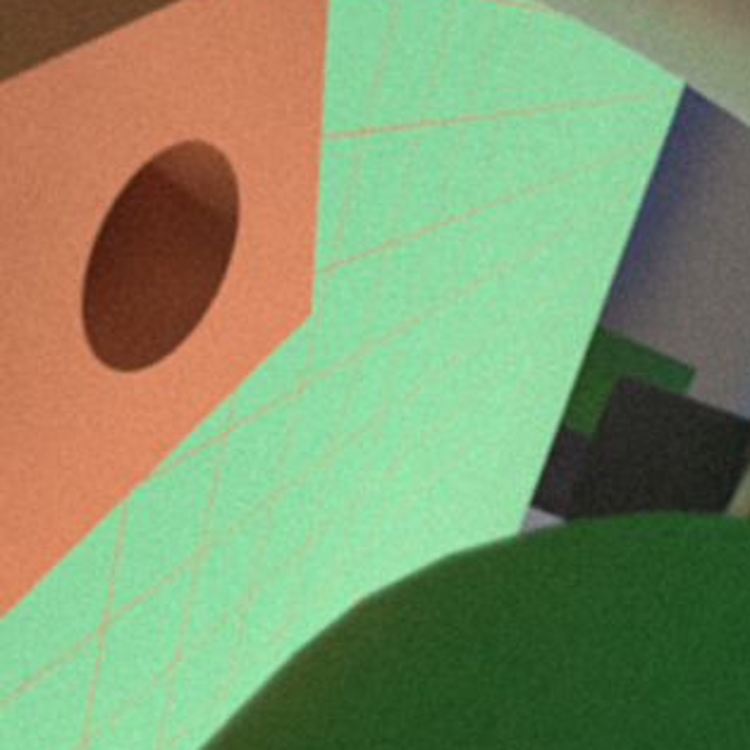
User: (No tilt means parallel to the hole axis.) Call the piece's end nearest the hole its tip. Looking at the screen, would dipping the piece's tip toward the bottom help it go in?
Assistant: No

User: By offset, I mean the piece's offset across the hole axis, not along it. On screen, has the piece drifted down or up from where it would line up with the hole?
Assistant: Down

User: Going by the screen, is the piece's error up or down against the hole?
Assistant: The error is down on the screen.

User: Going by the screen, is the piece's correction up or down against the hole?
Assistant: The correction is up on the screen.

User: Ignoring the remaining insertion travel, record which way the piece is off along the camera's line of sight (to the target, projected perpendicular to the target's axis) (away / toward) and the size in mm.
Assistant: Toward, 1.4 mm

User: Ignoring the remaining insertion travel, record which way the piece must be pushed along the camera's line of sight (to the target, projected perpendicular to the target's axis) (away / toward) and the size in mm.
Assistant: Away, 1.4 mm

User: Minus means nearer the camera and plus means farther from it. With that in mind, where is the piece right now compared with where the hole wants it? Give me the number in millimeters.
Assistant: -1.4 mm
